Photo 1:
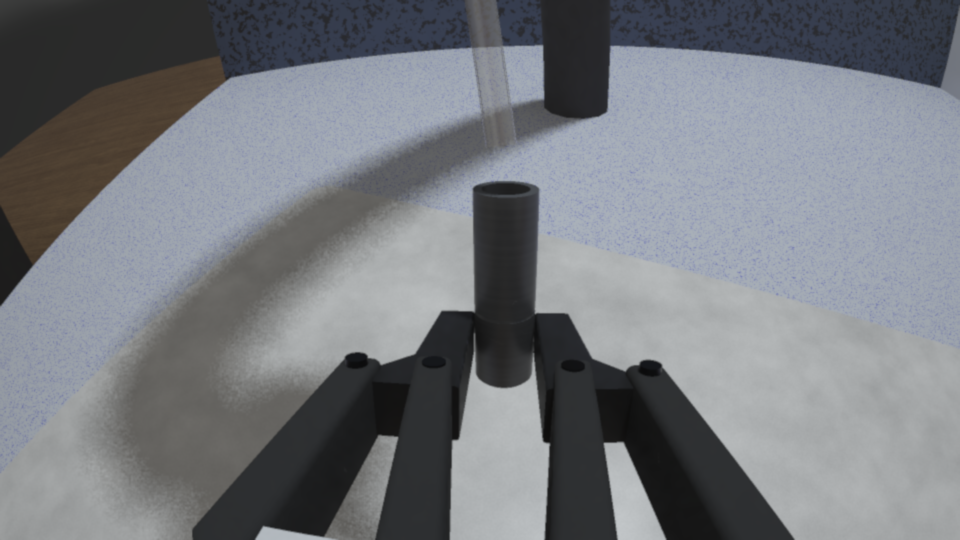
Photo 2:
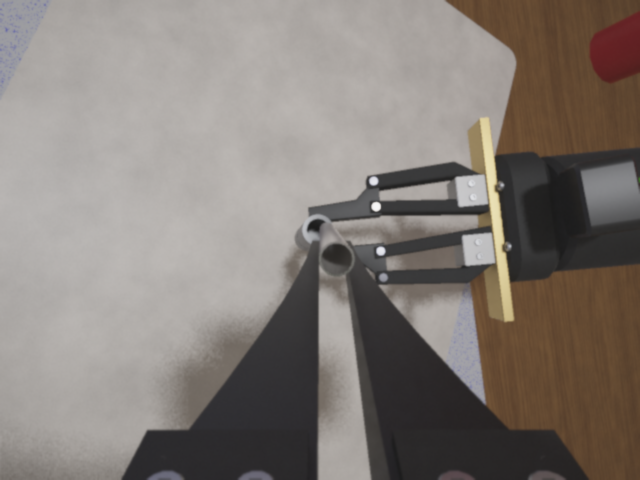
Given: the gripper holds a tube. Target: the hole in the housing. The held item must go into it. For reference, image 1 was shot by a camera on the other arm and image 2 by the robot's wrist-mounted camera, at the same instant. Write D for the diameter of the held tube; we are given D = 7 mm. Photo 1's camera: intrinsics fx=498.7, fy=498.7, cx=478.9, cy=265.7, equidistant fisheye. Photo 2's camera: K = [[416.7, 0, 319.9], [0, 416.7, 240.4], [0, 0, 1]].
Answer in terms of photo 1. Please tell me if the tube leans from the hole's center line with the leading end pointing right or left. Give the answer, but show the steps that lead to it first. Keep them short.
Leading end at (501, 145)
20 mm back along its center line: (489, 59)
If it were straight, that would be at (501, 57)
The difference has a component of 12.3 px left
At about 4.55 px/mm, that's 12.3 / 4.55 = 2.7 mm
Its back end leans asin(2.7 / 20) = 8° that way, so its leading end points right
Final answer: right
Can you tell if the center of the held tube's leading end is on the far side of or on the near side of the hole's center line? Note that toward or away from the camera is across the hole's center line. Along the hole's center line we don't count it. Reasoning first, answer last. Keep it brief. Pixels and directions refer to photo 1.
Leading end at (501, 145), hole at (506, 188)
Gap along the axis ≈ 10.7 mm
Pushed straight in, it lands at (501, 191)
Its miss has a component of 3.0 px to the near side
Scale that way ≈ 1.08 px/mm
Offset = 3.0 / 1.08 = 2.8 mm
Final answer: near side
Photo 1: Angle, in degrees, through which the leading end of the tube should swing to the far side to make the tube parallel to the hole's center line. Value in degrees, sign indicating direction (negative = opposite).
9
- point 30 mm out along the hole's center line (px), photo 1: (506, 60)
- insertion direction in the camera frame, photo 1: [0.01, 0.92, 0.40]
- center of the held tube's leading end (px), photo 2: (327, 229)
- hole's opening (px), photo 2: (318, 230)
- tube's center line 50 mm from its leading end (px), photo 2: (329, 236)
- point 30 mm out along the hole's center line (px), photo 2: (327, 223)
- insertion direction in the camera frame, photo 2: [-0.14, 0.07, 0.99]
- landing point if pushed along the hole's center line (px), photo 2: (323, 231)
